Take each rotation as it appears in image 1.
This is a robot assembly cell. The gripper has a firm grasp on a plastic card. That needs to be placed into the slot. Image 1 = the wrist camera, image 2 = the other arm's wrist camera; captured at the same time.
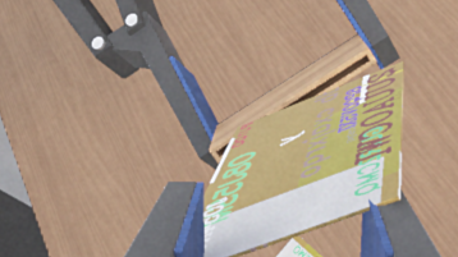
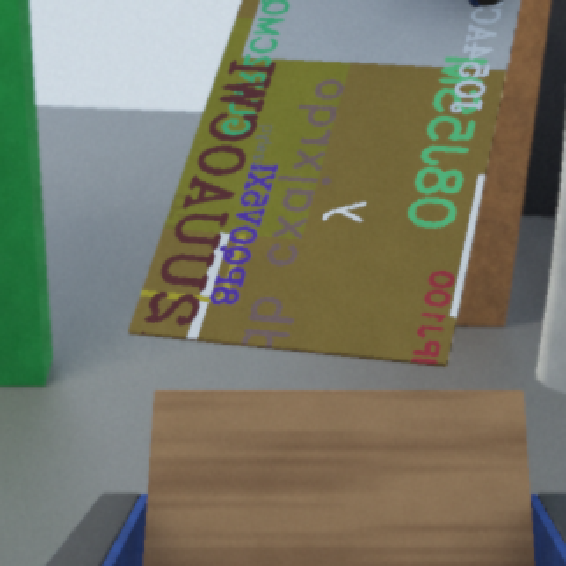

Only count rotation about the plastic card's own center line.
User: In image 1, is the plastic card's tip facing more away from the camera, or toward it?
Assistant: Away

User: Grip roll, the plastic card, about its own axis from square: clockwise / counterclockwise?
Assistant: Counterclockwise
